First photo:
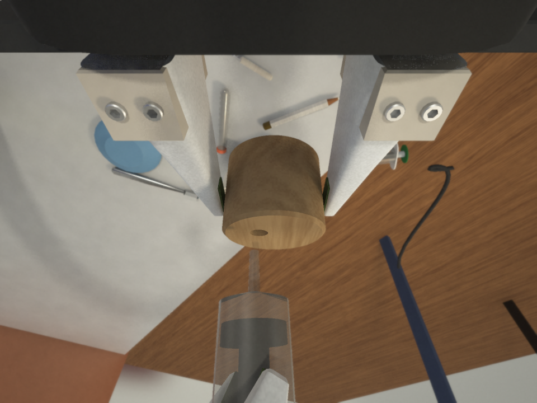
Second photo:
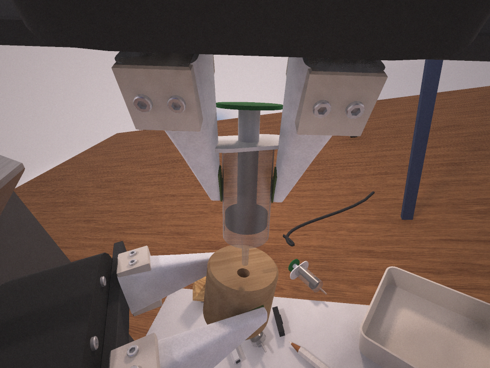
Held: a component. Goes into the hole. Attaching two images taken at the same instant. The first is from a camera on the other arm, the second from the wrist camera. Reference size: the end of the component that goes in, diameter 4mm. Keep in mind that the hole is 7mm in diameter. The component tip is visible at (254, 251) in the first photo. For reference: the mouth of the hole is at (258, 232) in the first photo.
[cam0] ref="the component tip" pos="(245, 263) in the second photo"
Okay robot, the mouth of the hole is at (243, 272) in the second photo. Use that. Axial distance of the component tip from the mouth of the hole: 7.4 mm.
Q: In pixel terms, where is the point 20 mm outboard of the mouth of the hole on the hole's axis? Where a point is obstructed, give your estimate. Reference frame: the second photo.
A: (248, 241)
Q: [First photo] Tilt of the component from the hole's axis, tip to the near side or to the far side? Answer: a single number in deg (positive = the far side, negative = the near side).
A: 6
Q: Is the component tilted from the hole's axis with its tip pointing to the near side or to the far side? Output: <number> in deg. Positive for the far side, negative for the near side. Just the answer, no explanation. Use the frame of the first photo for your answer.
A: 6
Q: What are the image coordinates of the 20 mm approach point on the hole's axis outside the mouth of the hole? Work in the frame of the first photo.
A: (257, 287)
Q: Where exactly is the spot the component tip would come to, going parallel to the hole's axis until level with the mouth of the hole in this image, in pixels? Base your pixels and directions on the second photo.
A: (243, 275)
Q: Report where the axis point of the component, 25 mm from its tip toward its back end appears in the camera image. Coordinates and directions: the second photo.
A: (246, 222)
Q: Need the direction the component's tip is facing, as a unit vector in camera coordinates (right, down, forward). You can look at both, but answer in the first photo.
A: [-0.04, -0.83, 0.56]
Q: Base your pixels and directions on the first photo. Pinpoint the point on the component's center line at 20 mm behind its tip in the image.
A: (254, 308)
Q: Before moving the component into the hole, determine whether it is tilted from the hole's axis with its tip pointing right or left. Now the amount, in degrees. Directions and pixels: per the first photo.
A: 2° left
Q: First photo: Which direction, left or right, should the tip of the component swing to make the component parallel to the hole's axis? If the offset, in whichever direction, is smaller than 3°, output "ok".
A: ok
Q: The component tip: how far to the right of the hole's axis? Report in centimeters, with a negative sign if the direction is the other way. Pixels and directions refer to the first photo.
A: -0.15
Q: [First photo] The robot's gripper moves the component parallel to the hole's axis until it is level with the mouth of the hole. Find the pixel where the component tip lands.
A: (254, 232)
